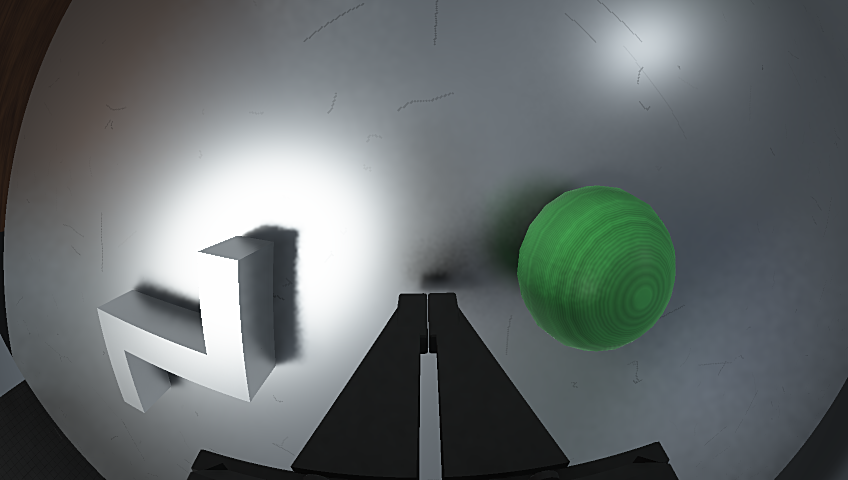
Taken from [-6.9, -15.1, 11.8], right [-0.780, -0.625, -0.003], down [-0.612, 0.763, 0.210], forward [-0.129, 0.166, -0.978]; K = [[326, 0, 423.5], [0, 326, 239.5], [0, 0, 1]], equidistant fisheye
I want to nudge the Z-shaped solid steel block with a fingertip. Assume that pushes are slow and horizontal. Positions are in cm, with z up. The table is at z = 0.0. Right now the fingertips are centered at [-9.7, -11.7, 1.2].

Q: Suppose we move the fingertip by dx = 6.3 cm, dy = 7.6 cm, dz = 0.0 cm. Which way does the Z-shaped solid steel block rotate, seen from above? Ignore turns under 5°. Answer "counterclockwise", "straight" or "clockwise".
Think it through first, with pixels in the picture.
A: The push goes from [427, 301] to [206, 333].
In the picture, it goes mostly left.
The center of mass is at [177, 338].
The push's line passes through the center of mass.
Pushing left, through the center of mass, slides it with almost no turn.
Answer: straight
